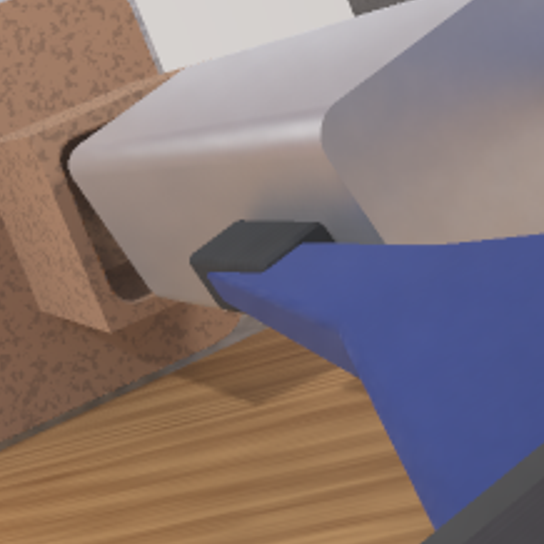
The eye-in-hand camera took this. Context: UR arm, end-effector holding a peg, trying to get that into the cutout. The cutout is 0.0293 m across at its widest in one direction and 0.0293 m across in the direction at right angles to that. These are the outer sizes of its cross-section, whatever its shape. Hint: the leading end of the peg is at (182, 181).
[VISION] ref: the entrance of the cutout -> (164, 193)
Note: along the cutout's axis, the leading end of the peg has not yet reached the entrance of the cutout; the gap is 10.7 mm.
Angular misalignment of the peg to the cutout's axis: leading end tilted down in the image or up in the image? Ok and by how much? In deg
0.0°

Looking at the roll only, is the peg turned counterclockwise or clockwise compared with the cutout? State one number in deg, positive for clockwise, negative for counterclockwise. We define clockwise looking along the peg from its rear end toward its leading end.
-12.7
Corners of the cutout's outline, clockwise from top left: (53, 146), (207, 81), (272, 240), (120, 308)
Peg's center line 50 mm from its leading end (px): (329, 173)
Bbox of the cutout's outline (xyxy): [53, 81, 272, 308]
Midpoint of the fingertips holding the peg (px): (354, 171)
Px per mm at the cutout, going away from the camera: 5.7
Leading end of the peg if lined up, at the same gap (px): (187, 193)
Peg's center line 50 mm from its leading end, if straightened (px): (329, 173)
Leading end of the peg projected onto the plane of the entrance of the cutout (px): (159, 182)
